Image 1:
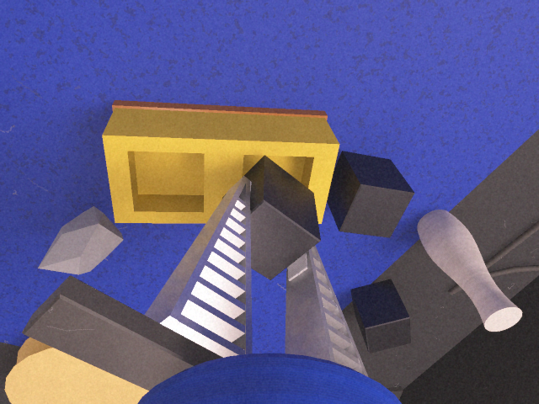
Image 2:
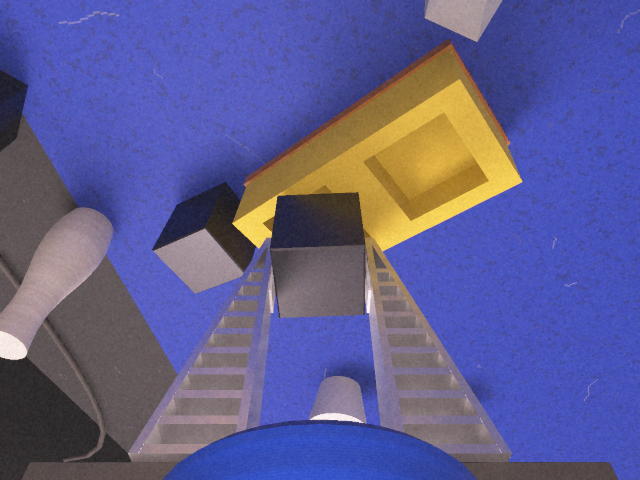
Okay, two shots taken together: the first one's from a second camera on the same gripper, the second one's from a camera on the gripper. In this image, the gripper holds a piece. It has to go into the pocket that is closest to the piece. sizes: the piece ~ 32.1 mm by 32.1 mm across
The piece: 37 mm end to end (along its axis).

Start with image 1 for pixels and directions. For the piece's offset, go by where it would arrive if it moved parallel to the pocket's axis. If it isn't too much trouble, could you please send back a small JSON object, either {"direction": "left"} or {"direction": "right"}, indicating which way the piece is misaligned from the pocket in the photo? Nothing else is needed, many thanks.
{"direction": "left"}

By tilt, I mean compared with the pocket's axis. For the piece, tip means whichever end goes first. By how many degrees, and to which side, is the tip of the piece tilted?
7° to the right

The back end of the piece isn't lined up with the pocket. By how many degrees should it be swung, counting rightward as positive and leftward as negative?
+7°

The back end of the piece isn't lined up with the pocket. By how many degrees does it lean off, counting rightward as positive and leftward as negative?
-7°

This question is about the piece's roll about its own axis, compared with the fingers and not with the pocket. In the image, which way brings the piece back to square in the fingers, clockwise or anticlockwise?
clockwise

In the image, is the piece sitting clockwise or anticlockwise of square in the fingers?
anticlockwise

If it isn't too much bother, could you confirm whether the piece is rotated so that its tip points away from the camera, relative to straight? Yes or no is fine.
Yes

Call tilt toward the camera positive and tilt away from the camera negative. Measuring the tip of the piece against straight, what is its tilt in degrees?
-2°

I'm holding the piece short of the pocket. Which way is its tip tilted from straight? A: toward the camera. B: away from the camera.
B

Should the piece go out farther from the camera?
No

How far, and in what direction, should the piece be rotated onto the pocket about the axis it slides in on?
35 degrees counterclockwise

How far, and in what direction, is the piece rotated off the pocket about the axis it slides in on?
35 degrees clockwise
